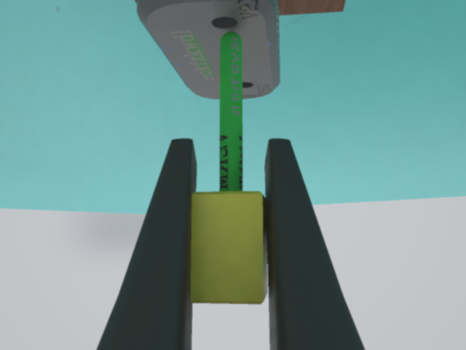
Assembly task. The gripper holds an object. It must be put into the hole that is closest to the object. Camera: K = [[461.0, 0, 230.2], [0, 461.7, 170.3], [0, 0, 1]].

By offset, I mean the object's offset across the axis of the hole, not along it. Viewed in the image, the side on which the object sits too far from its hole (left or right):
Right

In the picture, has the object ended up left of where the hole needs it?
No

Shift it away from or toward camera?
Toward

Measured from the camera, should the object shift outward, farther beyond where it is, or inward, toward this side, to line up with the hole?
Inward
